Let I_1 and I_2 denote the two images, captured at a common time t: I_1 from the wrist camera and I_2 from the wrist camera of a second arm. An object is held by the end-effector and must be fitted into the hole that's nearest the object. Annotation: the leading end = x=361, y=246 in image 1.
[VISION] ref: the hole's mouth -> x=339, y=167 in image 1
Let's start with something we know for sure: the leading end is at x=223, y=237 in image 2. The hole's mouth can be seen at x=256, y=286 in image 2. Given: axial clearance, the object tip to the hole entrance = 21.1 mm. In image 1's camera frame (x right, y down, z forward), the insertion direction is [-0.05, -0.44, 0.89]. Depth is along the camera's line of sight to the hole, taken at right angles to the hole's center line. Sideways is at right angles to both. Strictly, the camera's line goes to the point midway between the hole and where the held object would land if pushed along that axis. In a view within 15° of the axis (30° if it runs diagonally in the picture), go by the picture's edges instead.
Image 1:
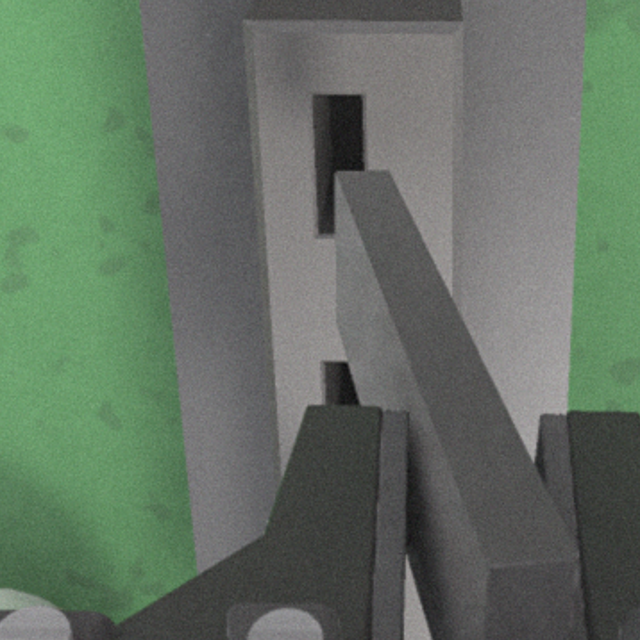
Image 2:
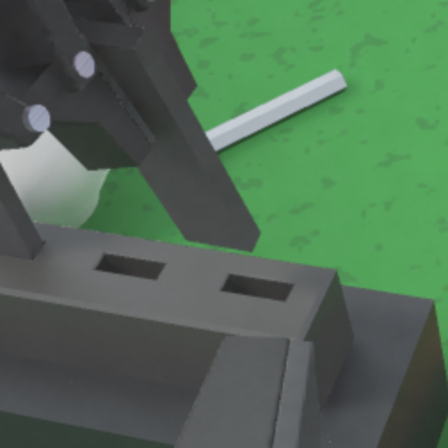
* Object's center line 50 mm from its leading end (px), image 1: x=460, y=505
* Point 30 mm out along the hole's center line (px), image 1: x=321, y=263
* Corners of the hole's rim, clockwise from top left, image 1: x=311, y=95, x=362, y=95, x=366, y=235, x=317, y=235
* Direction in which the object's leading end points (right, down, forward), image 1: [-0.24, -0.45, 0.86]
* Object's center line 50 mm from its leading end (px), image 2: x=139, y=99
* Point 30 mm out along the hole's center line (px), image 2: x=227, y=201
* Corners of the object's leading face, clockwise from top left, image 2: x=195, y=221, x=261, y=233, x=252, y=253, x=186, y=241
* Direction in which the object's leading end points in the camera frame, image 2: [0.11, 0.51, 0.85]
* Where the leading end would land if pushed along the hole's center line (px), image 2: x=244, y=295
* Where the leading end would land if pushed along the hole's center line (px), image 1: x=369, y=181

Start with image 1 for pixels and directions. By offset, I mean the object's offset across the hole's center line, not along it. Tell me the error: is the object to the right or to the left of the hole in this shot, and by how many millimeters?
To the right, 4 millimeters

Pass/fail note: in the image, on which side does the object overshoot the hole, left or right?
Right

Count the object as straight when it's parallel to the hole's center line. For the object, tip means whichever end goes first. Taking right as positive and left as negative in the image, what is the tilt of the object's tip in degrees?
-11°

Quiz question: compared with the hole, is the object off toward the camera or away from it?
Away from it

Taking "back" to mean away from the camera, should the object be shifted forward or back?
forward

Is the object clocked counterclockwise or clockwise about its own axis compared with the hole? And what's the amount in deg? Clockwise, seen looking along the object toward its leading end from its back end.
Clockwise, 2 deg
